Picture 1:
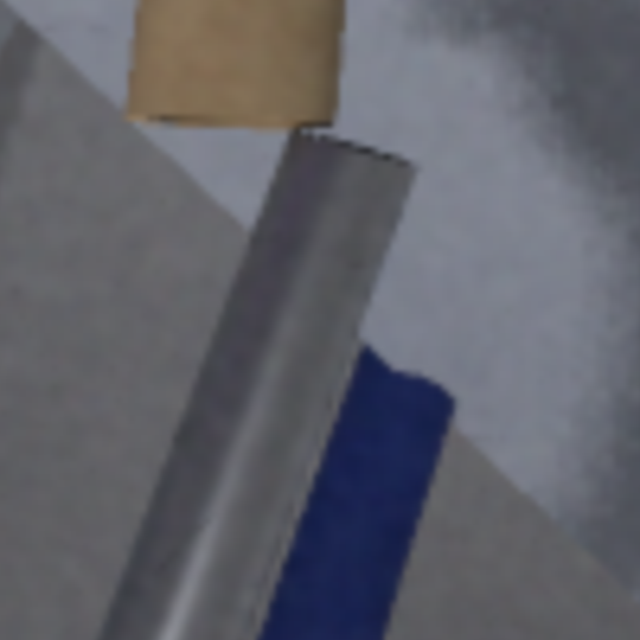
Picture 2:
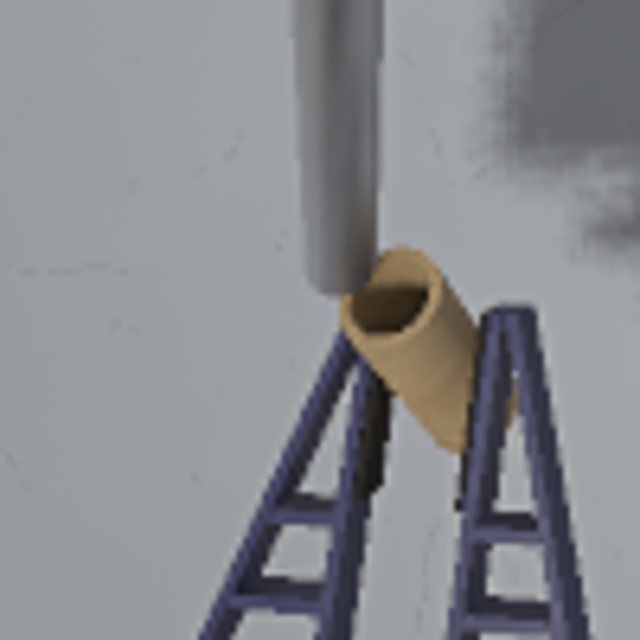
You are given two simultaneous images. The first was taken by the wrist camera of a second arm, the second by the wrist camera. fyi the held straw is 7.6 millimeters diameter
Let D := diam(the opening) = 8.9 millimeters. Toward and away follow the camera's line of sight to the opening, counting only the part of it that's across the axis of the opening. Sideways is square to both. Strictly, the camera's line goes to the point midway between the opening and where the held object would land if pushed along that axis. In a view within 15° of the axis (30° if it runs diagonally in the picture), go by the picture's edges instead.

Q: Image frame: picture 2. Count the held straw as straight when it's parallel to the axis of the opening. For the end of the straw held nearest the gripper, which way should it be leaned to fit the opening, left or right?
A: left
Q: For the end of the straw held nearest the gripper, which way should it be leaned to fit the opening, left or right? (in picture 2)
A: left
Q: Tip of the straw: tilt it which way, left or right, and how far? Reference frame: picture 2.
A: 17° to the right
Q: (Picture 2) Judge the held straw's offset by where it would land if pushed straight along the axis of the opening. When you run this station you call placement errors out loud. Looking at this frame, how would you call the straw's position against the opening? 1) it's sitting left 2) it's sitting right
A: 1
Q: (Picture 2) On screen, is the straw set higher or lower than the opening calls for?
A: higher
